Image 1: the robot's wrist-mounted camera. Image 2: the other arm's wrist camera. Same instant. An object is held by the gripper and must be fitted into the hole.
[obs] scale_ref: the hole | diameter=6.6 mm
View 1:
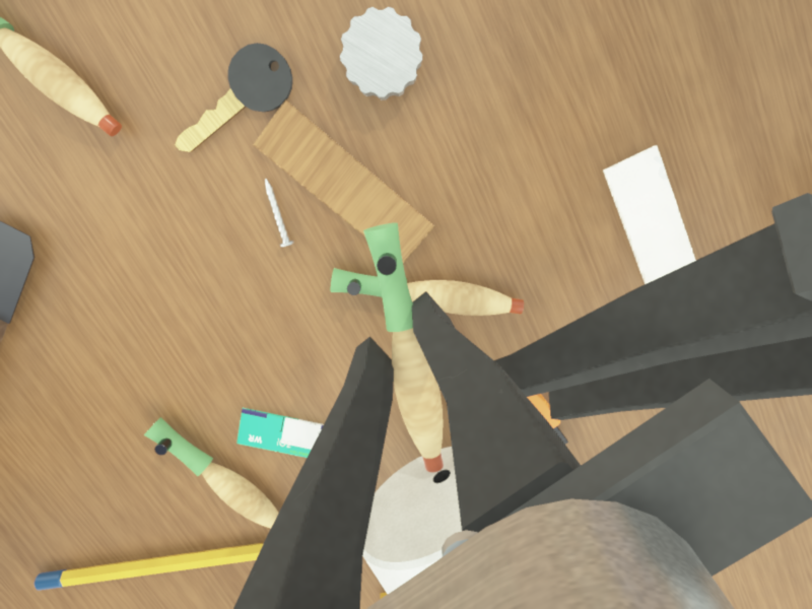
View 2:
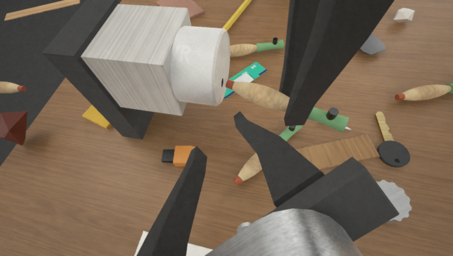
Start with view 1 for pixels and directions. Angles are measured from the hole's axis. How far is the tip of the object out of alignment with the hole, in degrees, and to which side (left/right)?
15 degrees, left
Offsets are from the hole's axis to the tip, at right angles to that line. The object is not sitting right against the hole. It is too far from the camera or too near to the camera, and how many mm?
Too far from the camera, by 1.5 mm.
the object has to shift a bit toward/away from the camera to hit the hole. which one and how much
toward, 1.5 mm
